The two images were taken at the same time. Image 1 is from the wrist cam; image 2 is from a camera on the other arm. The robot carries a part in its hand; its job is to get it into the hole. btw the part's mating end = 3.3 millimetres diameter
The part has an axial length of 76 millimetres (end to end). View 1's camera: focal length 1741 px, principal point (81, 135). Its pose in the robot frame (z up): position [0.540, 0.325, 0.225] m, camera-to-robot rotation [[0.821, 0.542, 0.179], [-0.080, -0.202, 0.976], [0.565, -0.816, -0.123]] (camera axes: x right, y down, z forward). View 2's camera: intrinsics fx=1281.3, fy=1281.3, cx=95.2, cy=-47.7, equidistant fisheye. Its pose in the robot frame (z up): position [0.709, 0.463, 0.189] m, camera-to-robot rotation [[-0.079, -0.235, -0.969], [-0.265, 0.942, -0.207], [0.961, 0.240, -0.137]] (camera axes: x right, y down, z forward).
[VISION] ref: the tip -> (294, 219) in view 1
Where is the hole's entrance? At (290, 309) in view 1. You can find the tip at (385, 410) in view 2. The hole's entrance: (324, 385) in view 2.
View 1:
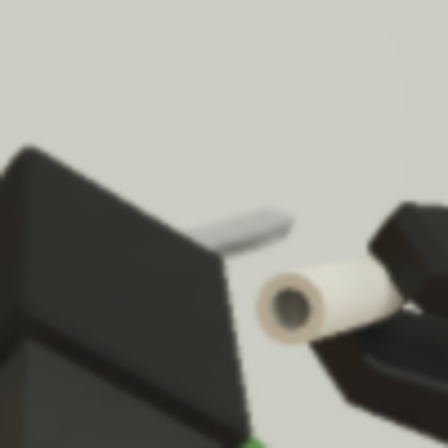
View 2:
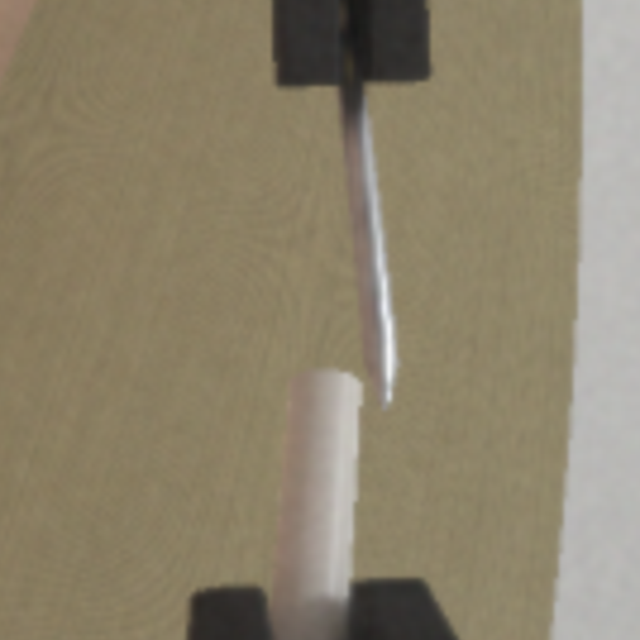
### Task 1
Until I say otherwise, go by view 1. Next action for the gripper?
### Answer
Swing the part's tail end 4 degrees up in the image and 5 degrees towards the camera, pivoting on its tip. Move the part 7.8 mm down in the image and 2.1 mm away from the camera. Then push it straight in.
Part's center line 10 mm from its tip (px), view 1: (247, 233)
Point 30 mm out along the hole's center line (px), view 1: (160, 342)
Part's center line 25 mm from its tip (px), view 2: (363, 194)
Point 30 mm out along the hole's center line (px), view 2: (336, 125)
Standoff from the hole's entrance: 0.2 mm
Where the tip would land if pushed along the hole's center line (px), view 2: (385, 412)
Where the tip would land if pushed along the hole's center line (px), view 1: (294, 219)
